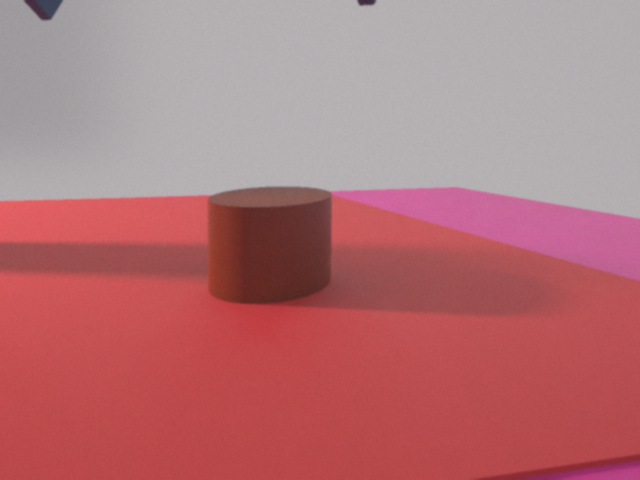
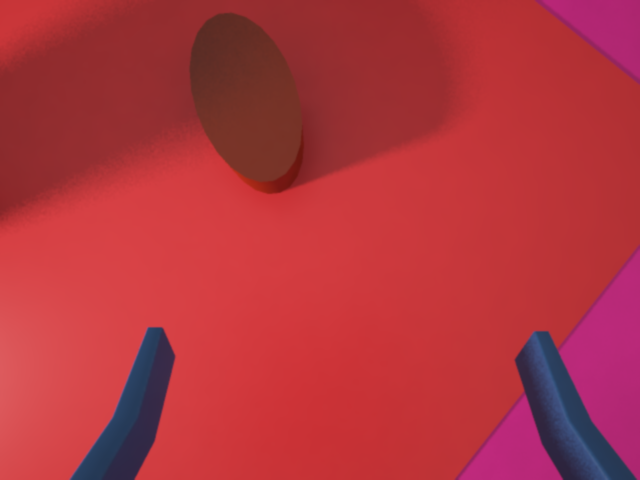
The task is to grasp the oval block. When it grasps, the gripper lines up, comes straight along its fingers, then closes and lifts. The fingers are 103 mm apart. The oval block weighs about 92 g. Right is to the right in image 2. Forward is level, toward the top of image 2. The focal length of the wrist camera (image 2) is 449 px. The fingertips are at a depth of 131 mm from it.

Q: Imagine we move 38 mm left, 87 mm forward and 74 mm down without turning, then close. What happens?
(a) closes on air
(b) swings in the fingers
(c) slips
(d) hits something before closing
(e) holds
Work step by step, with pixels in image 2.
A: Open fingertips: (141, 125) and (363, 129)
Their height above the table: 28 mm
Way in: clear.
The fingers overlap it by 22 mm from their tips.
Width at the pads: 47 mm
Once gripped, the pads press on it about 5° from head-on.
Weight: about 92 g
Center of mass: (251, 109)
The pads can hold that.
Answer: e

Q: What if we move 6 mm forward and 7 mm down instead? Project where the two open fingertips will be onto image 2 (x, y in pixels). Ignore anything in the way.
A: (177, 319) and (512, 323)

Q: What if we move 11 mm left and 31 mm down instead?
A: (167, 326) and (453, 329)

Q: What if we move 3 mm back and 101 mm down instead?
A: (232, 313) and (432, 316)
